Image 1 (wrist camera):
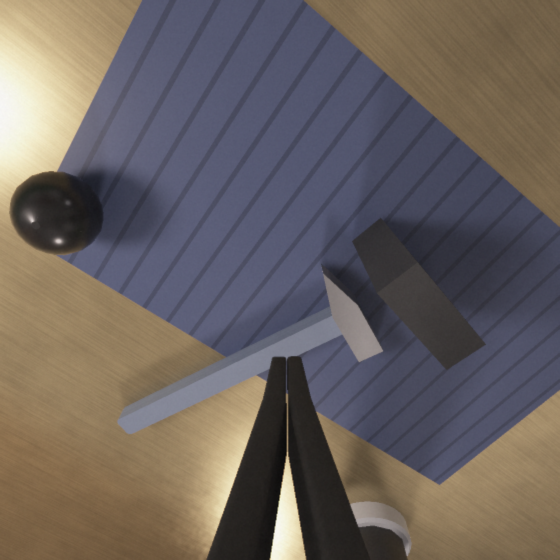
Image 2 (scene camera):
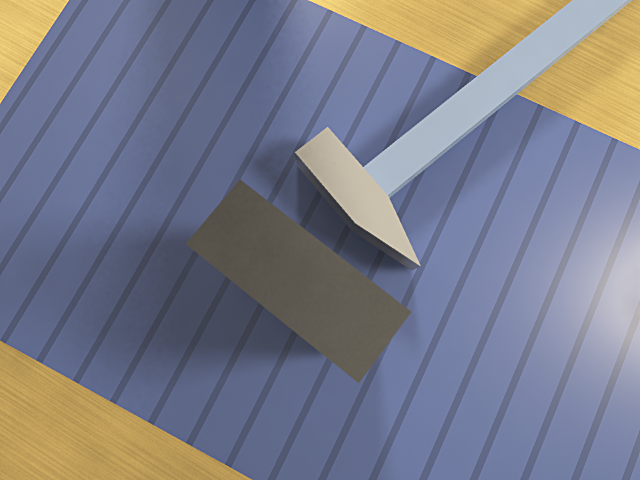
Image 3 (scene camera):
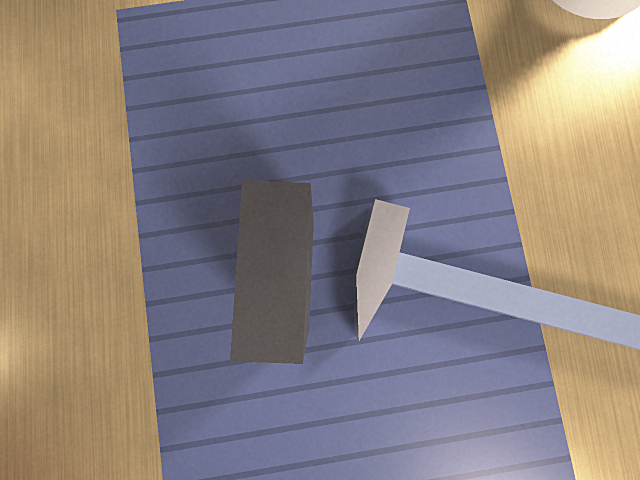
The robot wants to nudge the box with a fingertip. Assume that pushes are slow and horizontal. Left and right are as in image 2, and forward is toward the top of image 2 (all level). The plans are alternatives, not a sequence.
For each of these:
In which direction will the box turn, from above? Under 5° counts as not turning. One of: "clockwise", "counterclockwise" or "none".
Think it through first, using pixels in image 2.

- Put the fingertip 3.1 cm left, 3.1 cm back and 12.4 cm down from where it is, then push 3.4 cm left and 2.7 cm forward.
Center of mass: (303, 285)
Path: (451, 402) to (355, 326)
The line of the push goes through the center of mass.
That leaves almost no lever to turn it.
Answer: none

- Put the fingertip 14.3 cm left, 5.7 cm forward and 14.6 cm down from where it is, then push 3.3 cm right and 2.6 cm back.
Center of mass: (303, 285)
Path: (177, 187) to (248, 243)
The line of the push goes through the center of mass.
That leaves almost no lever to turn it.
Answer: none
